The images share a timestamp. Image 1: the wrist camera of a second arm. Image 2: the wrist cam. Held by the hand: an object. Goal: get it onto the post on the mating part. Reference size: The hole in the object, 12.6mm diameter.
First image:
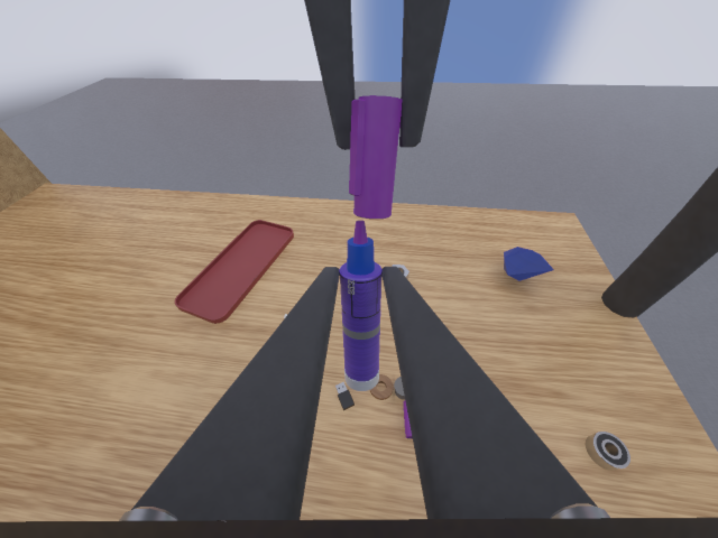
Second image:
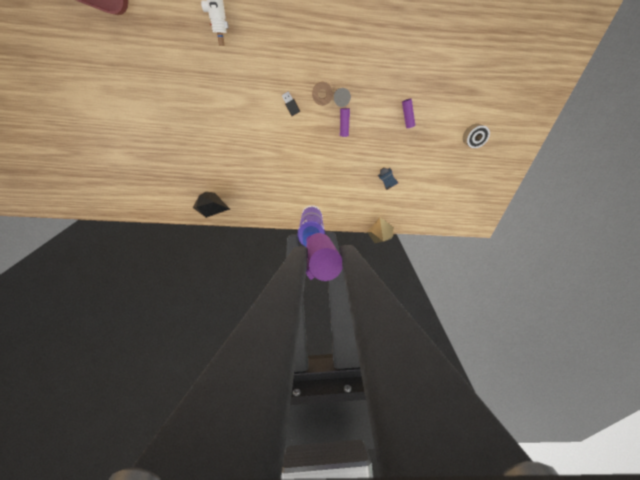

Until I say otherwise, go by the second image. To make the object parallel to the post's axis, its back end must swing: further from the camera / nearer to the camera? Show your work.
If it were straight, the object would be seen about 18° from end-on
It's seen about 13° from end-on
Its back end leans 18 - 13 = 5° nearer to the camera, so its leading end points further from the camera
So: Further
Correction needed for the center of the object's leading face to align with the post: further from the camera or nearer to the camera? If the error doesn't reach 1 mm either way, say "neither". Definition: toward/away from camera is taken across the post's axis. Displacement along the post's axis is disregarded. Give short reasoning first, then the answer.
The second image: leading end at (319, 245), post at (311, 244)
The first image: leading end at (372, 214), post at (360, 221)
Let g be the gap along the axis, d the offset away from the second image's camera, and s the offset to the right in the second image
s ≈ 4.8 mm
In the second image it looks 0.5 mm out along the axis: 0.3 g + 0.95 d - 0.05 s = 0.5
In the first image it looks 2.6 mm out along the axis: 0.94 g - 0.34 d - 0.02 s = 2.6
Solving: g = 2.8 mm, d = -0.1 mm
So: neither
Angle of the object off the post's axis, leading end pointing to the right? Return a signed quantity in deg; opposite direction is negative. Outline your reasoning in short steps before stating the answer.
Leading end at (319, 245)
30 mm back along its center line: (324, 259)
If it were straight, that would be at (320, 264)
The difference has a component of 3.6 px to the right
At about 2.12 px/mm, that's 3.6 / 2.12 = 1.7 mm
Its back end leans asin(1.7 / 30) = 3° that way, so its leading end points to the left
So: -3
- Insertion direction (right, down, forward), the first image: [0.01, 0.87, 0.49]
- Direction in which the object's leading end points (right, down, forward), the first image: [-0.05, 0.91, 0.41]
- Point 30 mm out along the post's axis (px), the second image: (310, 263)
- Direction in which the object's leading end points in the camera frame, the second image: [-0.08, -0.19, 0.98]
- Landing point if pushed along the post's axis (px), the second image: (319, 244)
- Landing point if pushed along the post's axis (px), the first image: (372, 221)
